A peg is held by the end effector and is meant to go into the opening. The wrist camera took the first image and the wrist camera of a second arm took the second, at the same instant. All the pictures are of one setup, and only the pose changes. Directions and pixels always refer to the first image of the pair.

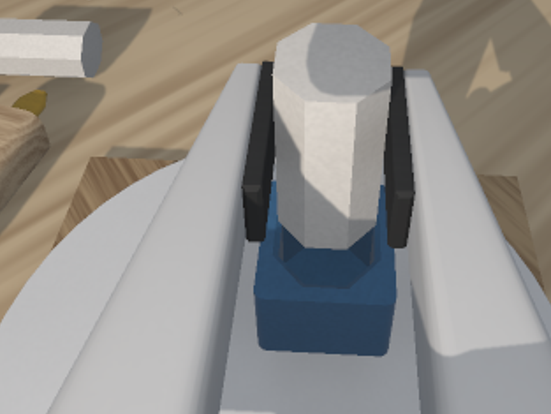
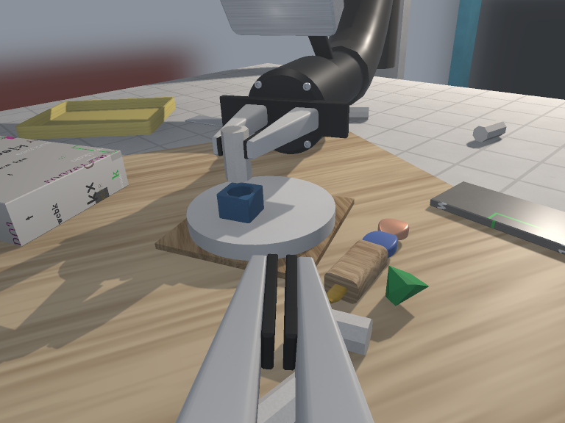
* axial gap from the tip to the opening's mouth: 0.8 cm

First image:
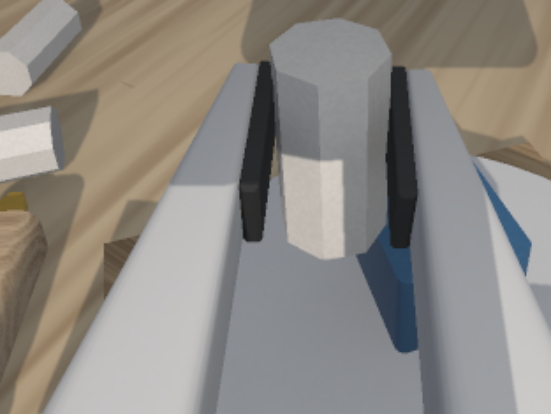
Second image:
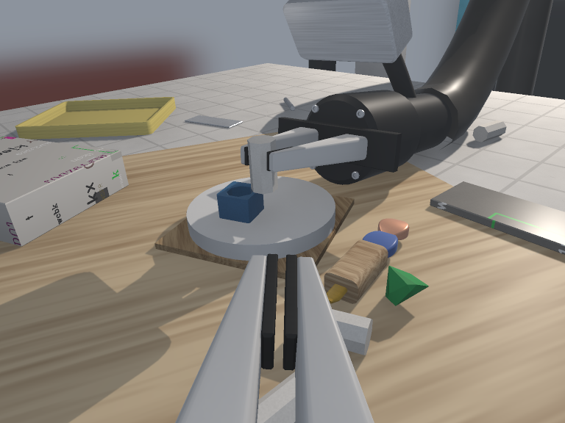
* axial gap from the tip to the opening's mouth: 0.4 cm

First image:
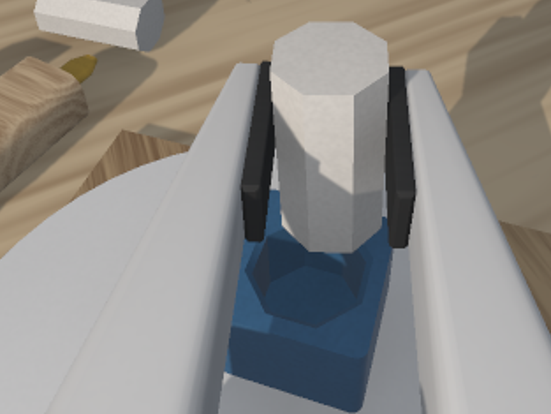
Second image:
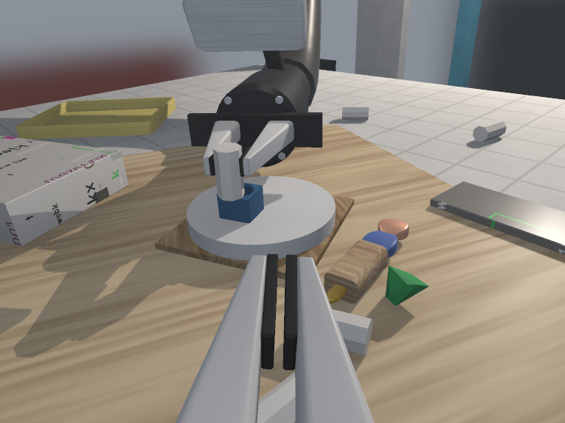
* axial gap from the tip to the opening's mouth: 0.1 cm
